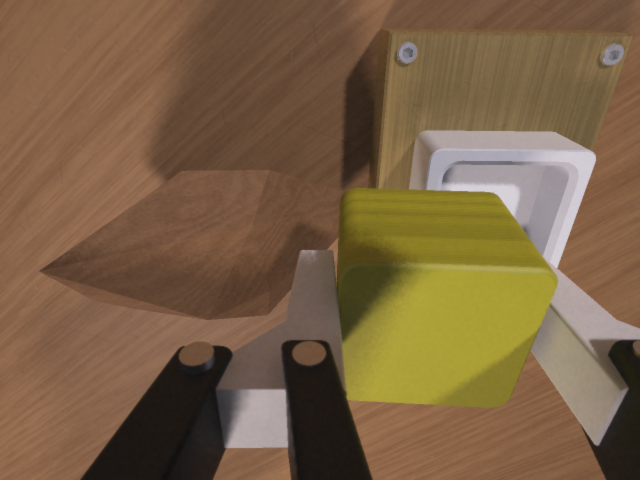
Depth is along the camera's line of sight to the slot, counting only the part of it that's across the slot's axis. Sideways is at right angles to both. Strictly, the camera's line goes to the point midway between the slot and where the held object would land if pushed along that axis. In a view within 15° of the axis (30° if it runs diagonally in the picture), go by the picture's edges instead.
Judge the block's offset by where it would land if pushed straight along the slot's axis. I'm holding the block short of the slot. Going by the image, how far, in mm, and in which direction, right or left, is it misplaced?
22.9 mm, left
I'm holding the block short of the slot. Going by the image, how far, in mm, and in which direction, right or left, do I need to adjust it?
22.9 mm, right
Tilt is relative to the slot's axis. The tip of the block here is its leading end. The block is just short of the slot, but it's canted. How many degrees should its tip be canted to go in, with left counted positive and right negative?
+3.8°
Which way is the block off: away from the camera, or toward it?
toward
